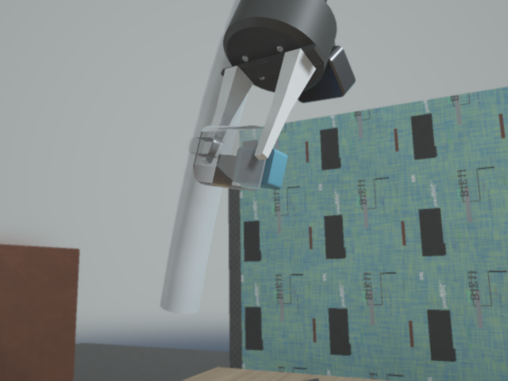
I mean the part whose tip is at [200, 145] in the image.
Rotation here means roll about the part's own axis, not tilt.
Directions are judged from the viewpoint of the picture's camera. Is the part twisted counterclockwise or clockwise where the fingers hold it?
clockwise
